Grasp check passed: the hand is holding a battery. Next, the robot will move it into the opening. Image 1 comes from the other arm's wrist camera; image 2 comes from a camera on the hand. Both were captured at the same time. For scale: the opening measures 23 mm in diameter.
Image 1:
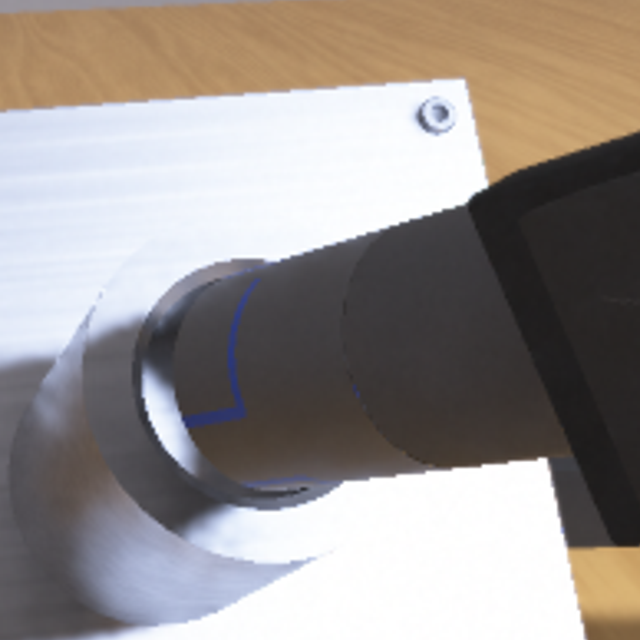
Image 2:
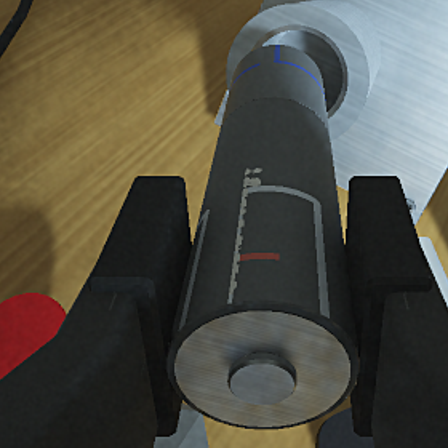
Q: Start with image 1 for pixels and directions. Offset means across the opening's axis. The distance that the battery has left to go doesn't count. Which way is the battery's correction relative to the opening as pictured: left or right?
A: Right
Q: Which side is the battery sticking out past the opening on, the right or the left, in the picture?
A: left
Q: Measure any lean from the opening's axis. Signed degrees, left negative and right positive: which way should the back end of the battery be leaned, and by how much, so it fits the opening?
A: -19°
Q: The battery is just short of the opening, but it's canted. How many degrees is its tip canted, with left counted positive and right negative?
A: +19°
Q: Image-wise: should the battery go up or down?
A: Up
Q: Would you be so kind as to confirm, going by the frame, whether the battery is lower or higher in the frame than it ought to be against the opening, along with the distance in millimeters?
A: Lower, 1.9 mm
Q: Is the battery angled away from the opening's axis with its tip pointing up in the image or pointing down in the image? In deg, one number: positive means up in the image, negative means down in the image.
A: 6
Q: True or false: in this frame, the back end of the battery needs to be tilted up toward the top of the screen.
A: True
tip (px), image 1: (264, 380)
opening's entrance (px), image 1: (259, 381)
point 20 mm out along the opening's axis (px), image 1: (321, 325)
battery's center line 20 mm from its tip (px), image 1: (399, 351)
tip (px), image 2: (277, 86)
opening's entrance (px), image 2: (295, 77)
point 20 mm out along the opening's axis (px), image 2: (274, 94)
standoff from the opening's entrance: 7.8 mm
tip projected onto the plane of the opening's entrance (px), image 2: (285, 80)
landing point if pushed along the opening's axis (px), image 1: (242, 400)
